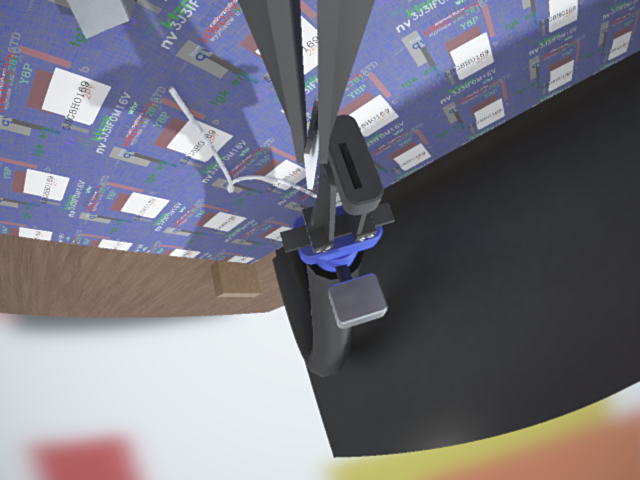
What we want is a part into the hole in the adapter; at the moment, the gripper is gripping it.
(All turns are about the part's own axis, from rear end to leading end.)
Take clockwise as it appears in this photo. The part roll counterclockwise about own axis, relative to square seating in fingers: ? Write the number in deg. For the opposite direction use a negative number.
-8
